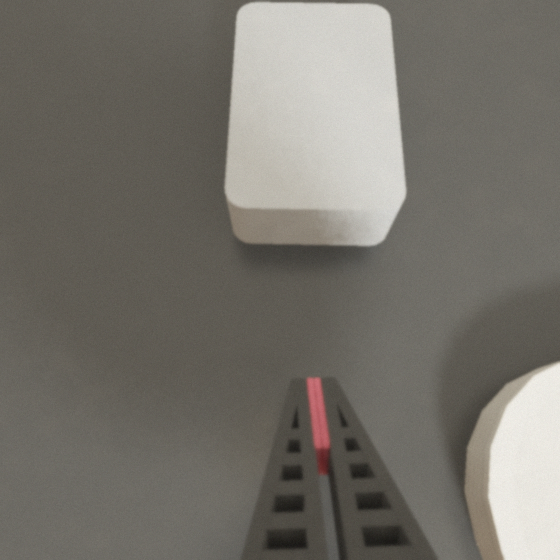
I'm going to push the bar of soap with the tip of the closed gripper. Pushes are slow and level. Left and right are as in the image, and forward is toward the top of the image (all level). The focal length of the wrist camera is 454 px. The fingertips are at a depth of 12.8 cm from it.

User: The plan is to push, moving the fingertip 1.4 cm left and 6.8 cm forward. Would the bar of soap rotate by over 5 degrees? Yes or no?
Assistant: Yes
